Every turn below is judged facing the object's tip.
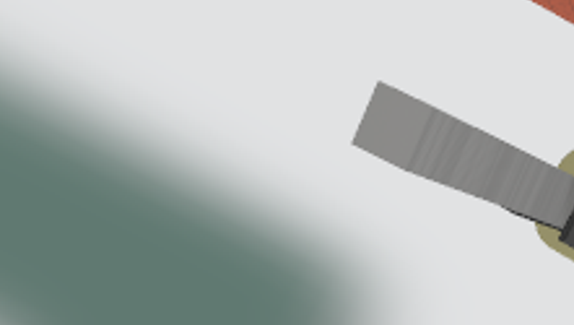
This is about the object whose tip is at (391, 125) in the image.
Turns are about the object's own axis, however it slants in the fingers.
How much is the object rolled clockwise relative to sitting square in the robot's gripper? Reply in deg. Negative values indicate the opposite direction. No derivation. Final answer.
-3

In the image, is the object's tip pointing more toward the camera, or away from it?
toward
